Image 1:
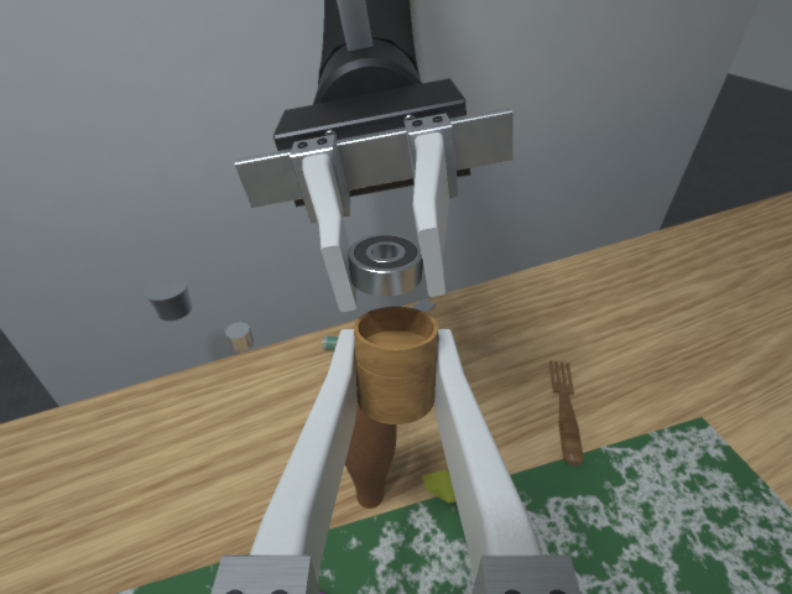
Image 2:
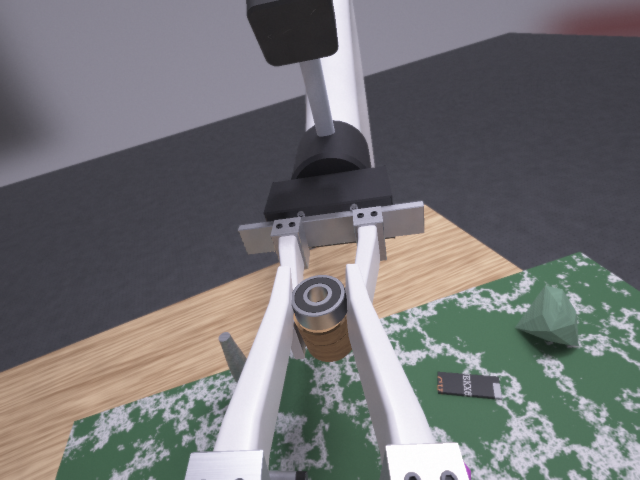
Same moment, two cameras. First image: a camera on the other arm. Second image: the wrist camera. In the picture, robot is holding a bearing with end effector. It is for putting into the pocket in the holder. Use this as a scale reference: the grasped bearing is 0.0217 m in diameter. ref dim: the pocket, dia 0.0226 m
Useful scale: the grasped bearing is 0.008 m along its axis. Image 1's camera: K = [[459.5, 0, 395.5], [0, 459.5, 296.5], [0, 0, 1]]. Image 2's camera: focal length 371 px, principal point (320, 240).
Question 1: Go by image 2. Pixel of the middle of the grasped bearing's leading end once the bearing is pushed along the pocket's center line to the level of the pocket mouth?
(327, 324)

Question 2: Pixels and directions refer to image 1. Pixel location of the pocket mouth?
(395, 326)

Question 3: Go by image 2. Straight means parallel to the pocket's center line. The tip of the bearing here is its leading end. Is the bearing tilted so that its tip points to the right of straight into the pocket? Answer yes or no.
no

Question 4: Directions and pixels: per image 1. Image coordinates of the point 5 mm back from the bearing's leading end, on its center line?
(385, 260)

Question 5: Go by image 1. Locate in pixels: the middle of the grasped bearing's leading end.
(386, 275)

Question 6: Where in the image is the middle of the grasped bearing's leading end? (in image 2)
(321, 308)

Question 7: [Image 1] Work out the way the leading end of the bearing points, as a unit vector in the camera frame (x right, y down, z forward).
[0.00, 0.80, 0.59]

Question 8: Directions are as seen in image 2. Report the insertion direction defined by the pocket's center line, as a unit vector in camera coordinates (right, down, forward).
[0.19, 0.66, 0.73]

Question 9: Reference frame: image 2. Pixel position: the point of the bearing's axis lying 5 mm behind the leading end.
(319, 299)

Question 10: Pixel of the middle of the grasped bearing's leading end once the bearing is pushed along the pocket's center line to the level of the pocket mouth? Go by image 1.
(386, 313)

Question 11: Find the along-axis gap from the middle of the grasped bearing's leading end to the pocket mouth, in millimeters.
13.3

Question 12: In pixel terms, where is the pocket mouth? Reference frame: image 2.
(320, 309)

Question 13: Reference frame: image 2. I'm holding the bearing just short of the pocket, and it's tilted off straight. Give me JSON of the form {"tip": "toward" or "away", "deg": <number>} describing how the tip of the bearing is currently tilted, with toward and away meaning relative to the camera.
{"tip": "toward", "deg": 9}

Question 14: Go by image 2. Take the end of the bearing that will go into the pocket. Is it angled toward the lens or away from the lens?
Toward the lens

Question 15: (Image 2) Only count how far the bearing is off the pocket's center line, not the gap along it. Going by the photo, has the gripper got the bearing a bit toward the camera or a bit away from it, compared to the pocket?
A bit toward the camera, 8.2 mm.

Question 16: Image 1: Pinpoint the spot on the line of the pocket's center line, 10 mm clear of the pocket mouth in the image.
(395, 296)

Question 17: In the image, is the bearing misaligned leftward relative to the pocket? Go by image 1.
Yes

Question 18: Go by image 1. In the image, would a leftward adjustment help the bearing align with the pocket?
No
